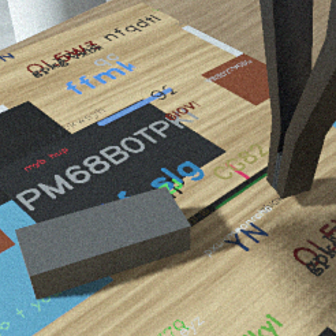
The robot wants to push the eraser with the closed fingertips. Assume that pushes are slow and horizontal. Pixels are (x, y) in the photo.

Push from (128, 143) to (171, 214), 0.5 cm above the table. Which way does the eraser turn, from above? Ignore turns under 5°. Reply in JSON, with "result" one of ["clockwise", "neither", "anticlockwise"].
{"result": "clockwise"}
